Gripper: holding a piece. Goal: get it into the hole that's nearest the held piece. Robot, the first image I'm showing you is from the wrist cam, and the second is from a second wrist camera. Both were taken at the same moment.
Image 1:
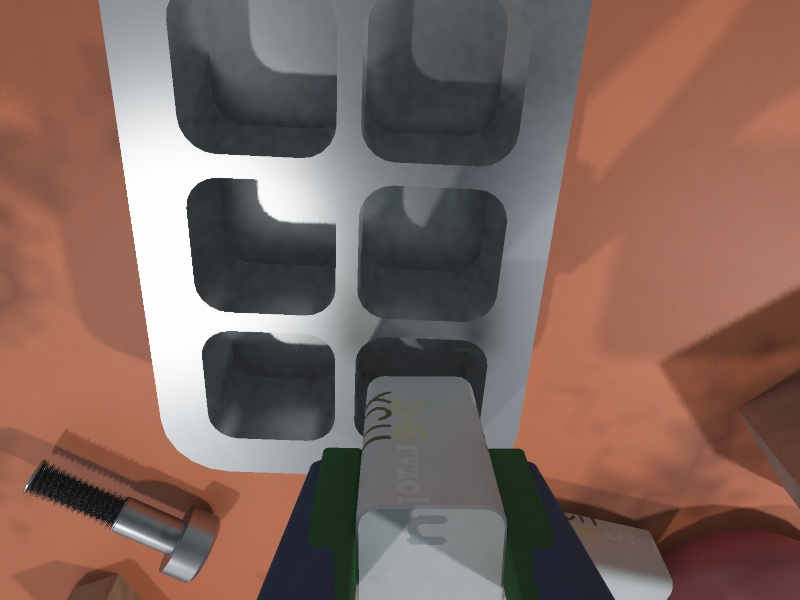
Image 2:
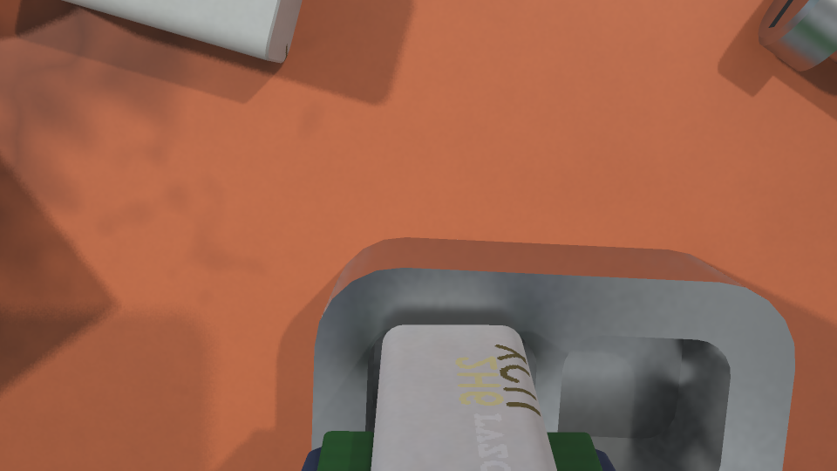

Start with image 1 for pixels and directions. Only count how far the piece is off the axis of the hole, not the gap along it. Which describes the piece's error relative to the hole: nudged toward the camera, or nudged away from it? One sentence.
It's nudged away from the camera.
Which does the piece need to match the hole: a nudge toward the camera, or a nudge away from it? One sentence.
It needs a nudge toward the camera.
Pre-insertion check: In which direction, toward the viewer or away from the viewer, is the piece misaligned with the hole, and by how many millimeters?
Away from the viewer, 4.0 mm
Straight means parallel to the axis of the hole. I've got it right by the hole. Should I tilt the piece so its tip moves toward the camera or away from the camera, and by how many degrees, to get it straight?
Tip toward the camera, 9°
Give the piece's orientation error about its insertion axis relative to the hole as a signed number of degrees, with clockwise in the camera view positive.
-2°
